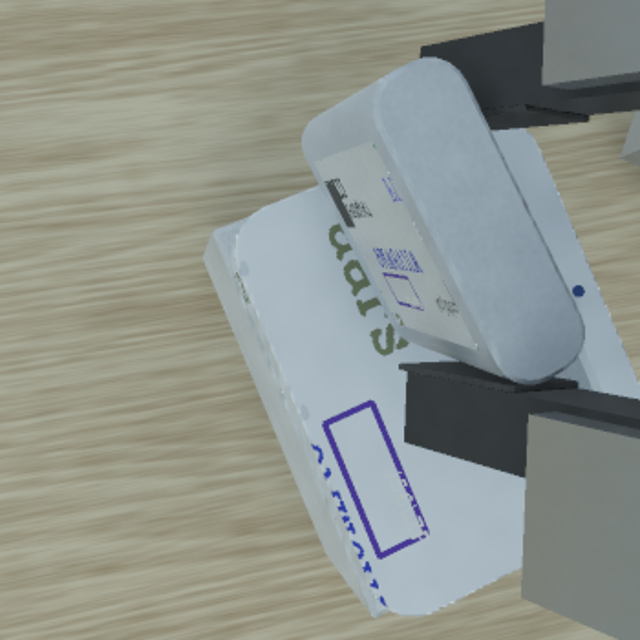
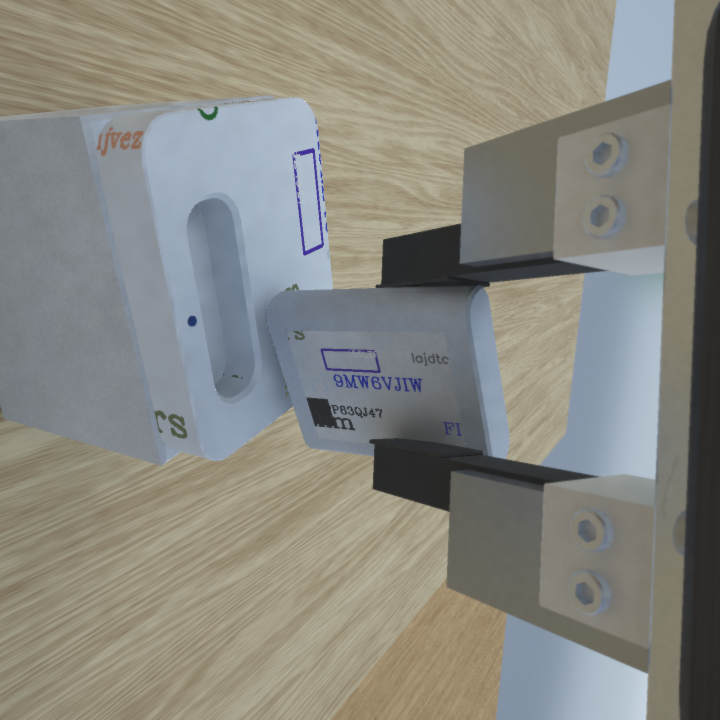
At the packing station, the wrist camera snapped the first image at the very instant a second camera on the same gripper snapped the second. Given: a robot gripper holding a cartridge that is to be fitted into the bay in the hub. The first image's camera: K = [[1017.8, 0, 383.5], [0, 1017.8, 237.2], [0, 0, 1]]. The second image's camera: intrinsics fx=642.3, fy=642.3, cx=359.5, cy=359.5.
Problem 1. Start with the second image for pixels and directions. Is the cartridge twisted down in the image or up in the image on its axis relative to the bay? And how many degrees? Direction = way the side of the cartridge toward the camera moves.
down, 6.0°
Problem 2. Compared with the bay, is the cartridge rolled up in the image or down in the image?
down
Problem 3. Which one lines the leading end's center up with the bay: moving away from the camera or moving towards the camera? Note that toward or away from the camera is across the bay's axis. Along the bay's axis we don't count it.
towards
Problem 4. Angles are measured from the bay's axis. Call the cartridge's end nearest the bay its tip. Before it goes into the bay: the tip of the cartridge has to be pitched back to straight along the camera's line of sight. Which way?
Toward the lens
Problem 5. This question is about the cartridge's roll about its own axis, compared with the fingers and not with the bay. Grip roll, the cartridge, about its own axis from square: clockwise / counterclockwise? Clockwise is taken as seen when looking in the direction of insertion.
counterclockwise
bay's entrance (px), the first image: x=522, y=316
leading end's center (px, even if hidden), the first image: x=381, y=225
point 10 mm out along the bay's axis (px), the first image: x=544, y=314
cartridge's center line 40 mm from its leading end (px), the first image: x=466, y=223
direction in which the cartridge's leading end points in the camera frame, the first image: [-0.25, -0.01, 0.97]
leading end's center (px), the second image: x=298, y=372
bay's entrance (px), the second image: x=227, y=303
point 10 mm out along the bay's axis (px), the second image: x=268, y=308
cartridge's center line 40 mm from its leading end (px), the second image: x=463, y=381
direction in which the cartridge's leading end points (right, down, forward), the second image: [-0.86, -0.03, 0.52]
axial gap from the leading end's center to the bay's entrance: 3 mm
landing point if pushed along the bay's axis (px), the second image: x=288, y=370
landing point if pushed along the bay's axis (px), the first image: x=377, y=227
